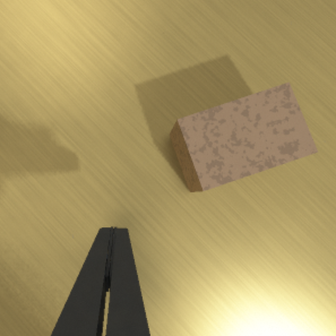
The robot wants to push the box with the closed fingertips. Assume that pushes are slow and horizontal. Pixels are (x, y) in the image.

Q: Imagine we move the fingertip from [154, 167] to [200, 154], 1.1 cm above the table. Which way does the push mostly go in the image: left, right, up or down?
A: right

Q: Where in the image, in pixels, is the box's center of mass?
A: [235, 142]

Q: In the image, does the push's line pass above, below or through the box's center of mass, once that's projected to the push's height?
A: Through it

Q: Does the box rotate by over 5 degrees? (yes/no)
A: no
